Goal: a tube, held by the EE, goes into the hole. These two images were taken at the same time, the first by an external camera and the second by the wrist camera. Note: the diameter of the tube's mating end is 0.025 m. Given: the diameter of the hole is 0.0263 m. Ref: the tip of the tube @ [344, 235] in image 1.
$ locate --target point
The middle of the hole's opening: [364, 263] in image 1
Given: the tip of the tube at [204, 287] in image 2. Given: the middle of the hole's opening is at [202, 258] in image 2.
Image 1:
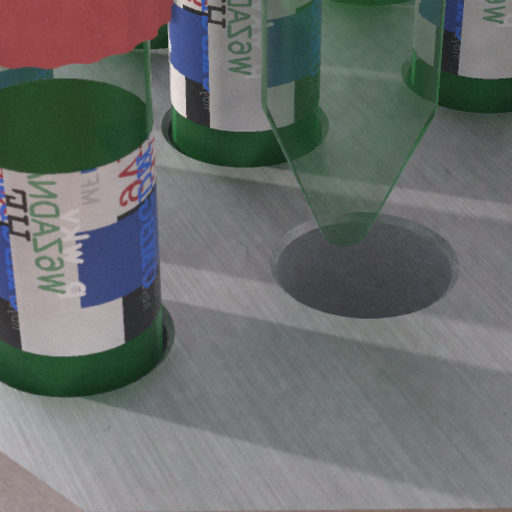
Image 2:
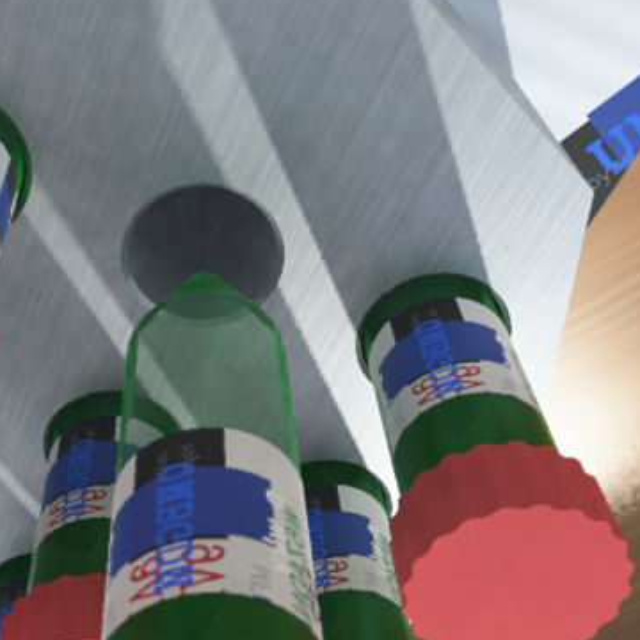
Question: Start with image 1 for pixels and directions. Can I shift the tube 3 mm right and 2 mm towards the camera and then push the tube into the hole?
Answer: Yes. It's already straight, so go ahead.
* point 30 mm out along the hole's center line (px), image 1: [373, 82]
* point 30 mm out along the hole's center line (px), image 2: [204, 354]
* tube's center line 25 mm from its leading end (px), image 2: [206, 369]
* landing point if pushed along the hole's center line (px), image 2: [204, 278]
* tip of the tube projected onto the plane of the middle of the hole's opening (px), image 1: [343, 253]
